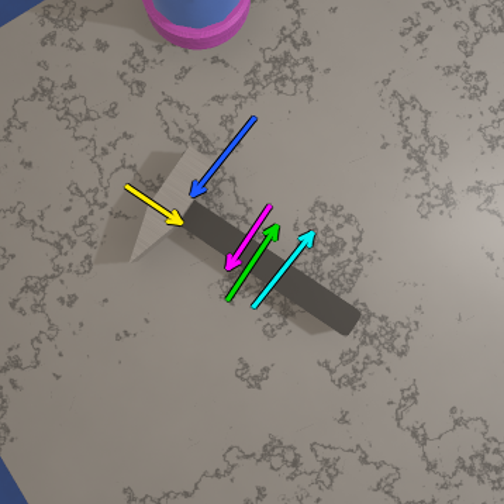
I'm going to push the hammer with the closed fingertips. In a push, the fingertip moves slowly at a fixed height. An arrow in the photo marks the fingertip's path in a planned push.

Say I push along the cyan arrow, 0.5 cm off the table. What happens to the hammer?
It slides, and turns counterclockwise by about 35° (seen from above).
